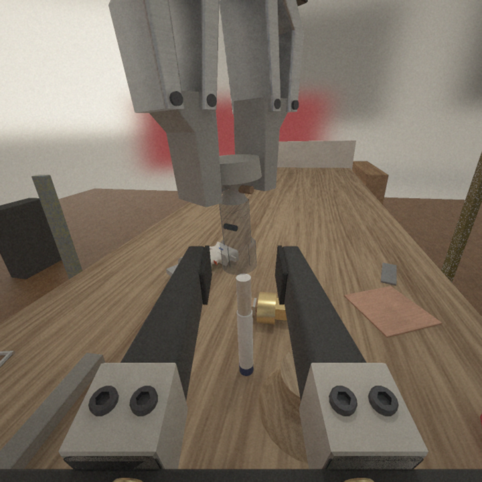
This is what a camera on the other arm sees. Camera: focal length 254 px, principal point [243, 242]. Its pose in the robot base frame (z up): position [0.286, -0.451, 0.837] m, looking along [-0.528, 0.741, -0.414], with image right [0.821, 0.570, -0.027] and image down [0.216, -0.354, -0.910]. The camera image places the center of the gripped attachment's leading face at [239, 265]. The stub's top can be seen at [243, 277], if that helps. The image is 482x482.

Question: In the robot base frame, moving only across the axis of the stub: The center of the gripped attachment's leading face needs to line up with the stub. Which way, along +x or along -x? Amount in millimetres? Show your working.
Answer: Move right ≈ 2.3 mm, along [0.81, 0.59, 0.00]
Move farther from the camera ≈ 32.4 mm, along [-0.59, 0.81, 0.00]
x: 2.3 × 0.81 + 32.4 × -0.59 = -17.3 mm
So: -x, 17.3 mm
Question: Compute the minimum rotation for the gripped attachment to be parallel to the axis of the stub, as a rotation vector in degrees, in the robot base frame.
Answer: [-3, 1, 0]
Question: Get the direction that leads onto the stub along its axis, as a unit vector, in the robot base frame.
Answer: [0.00, 0.00, -1.00]
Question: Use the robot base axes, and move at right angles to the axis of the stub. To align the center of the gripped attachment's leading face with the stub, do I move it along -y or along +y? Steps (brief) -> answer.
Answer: Move right ≈ 2.3 mm, along [0.81, 0.59, 0.00]
Move farther from the camera ≈ 32.4 mm, along [-0.59, 0.81, 0.00]
y: 2.3 × 0.59 + 32.4 × 0.81 = 27.6 mm
So: +y
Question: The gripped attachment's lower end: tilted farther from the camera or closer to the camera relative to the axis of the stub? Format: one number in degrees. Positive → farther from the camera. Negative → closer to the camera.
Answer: 2
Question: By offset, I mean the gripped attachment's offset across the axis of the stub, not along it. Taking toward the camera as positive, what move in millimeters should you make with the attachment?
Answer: -32.4 mm
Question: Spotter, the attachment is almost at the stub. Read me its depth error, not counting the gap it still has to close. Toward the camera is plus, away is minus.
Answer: +32.4 mm
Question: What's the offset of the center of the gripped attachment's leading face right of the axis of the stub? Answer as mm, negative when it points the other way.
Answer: -2.3
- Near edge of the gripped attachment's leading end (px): [239, 275]
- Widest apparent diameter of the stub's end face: 15 px
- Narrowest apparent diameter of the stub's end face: 8 px
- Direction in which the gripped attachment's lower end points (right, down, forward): [0.07, 0.89, 0.44]
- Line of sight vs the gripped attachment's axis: 58°
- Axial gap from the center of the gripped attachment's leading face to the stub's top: 29.2 mm
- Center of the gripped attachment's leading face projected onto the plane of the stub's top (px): [241, 304]
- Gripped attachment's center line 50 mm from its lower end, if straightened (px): [236, 184]
